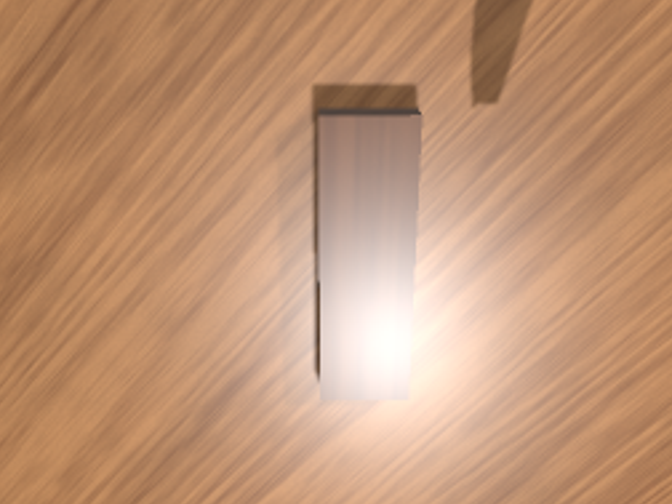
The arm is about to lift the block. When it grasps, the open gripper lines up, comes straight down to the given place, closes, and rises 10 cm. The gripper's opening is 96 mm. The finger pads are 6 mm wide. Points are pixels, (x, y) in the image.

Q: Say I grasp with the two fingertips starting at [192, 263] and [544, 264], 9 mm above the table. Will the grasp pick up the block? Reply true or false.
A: true
